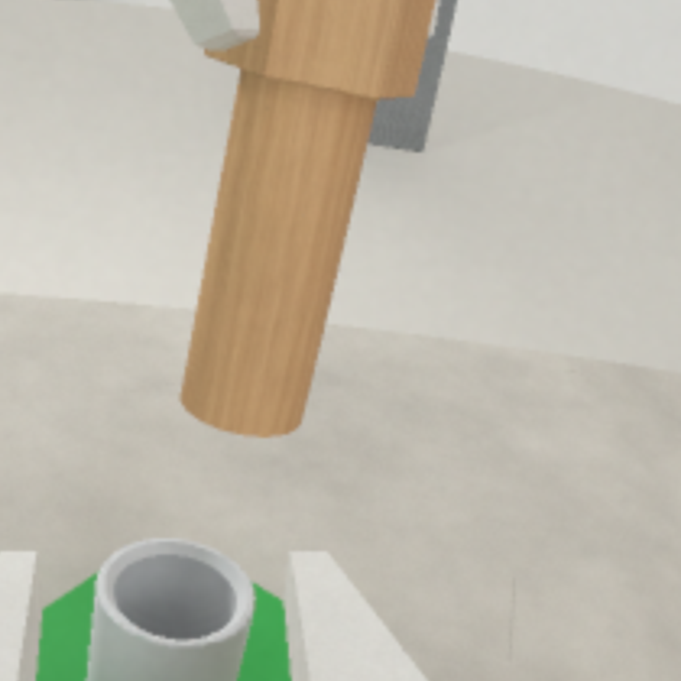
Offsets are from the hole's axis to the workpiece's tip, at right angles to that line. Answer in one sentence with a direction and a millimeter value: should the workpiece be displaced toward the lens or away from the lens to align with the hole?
It should be displaced 24 mm toward the lens.

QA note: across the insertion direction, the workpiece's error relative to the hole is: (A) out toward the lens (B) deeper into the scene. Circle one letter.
B

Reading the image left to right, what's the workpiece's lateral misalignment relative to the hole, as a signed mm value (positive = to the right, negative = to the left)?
+7 mm

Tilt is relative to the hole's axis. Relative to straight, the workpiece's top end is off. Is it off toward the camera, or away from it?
away
